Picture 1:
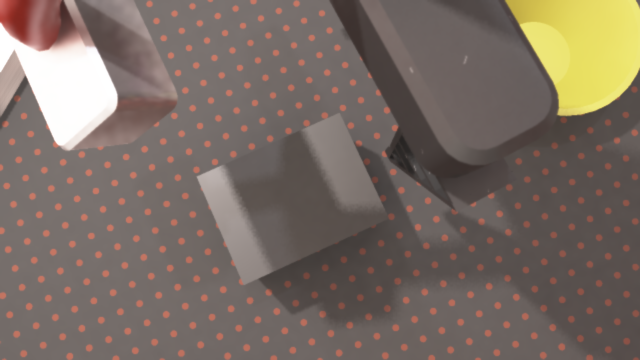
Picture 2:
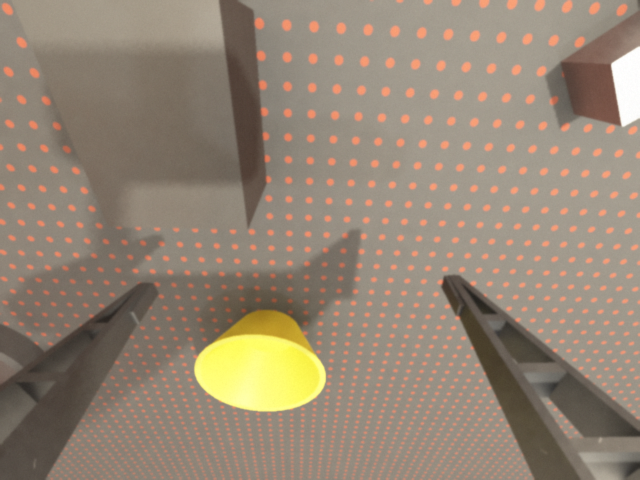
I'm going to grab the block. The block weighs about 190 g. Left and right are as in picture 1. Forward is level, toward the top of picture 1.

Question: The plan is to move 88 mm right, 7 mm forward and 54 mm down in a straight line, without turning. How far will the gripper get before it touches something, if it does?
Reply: All the way
